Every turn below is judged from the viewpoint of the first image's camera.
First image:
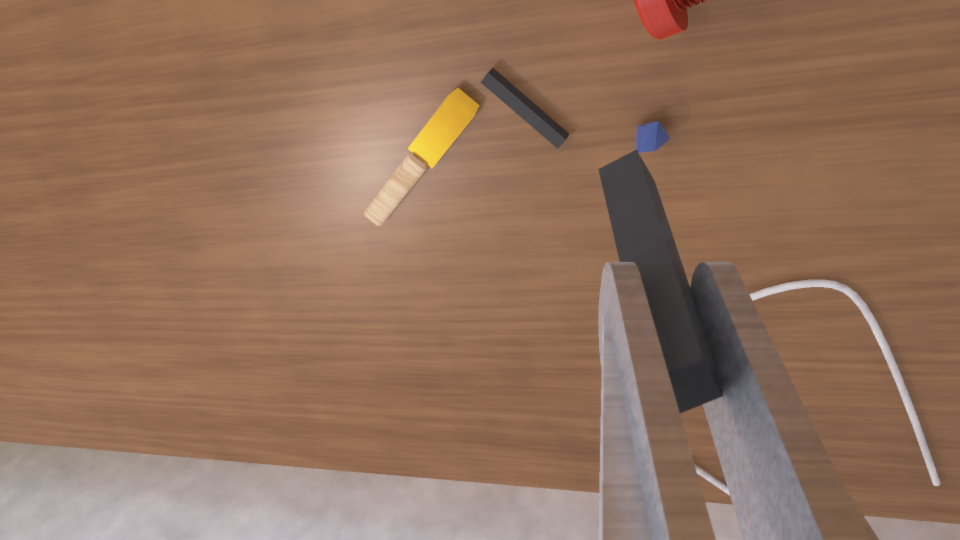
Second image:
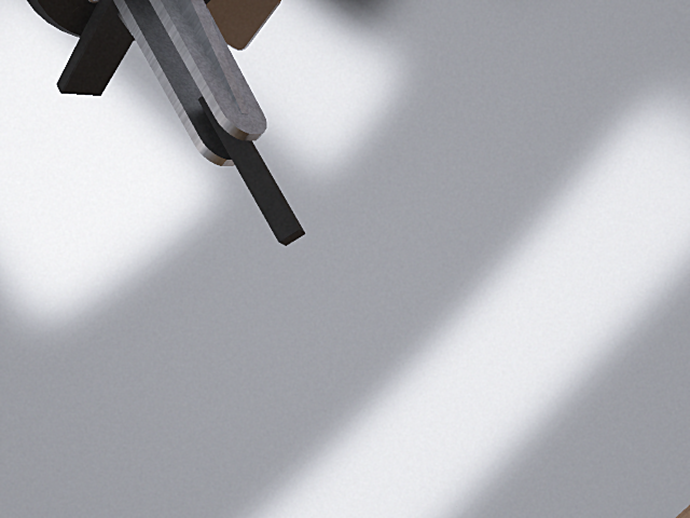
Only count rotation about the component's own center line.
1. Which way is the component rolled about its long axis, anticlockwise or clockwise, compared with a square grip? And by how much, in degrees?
32° anticlockwise
